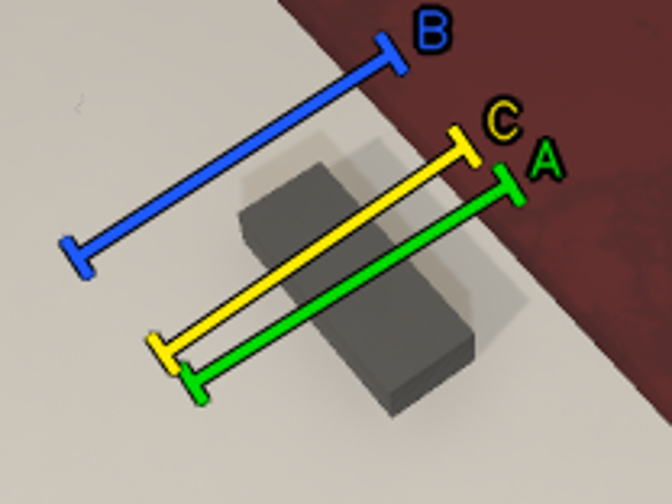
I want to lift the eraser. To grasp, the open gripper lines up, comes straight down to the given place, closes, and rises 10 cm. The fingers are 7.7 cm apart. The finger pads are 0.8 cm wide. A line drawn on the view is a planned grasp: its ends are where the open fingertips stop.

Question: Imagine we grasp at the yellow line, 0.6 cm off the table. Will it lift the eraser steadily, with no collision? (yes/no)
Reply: yes
